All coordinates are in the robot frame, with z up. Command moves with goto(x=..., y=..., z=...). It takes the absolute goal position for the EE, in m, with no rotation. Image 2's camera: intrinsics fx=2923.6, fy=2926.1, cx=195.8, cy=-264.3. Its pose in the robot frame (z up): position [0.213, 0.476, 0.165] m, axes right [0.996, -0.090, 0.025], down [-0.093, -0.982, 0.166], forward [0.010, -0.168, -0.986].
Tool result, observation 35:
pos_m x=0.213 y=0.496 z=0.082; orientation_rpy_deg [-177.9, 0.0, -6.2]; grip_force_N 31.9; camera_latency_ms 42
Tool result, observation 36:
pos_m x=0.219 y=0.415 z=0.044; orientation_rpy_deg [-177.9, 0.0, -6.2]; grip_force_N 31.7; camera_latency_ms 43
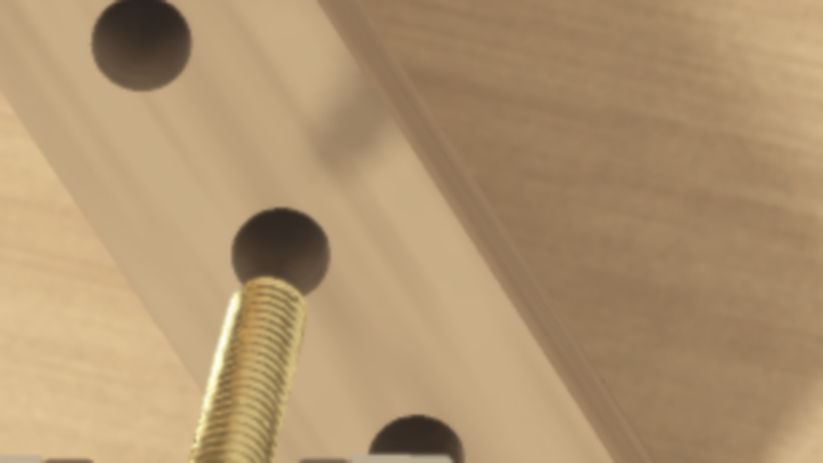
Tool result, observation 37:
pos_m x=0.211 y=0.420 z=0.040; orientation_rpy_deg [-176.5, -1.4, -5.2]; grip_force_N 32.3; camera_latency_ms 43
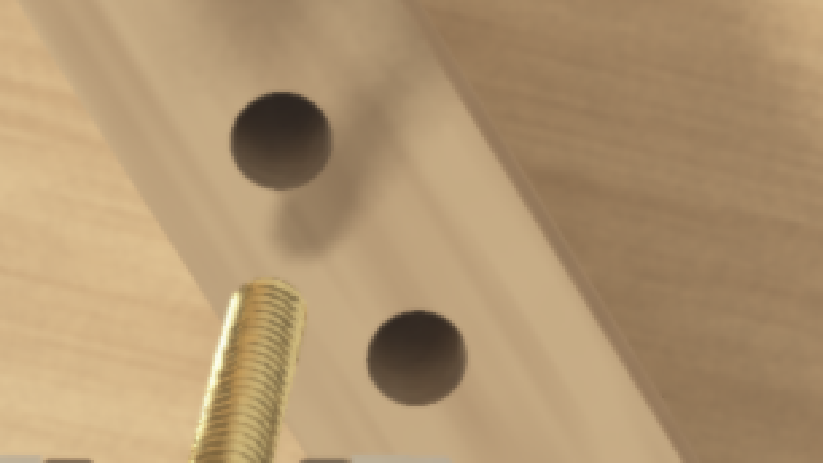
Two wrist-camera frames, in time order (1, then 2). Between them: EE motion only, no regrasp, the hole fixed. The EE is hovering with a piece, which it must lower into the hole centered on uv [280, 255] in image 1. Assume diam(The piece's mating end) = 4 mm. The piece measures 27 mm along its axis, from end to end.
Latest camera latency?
43 ms

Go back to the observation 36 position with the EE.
goto(x=0.219, y=0.415, z=0.044)
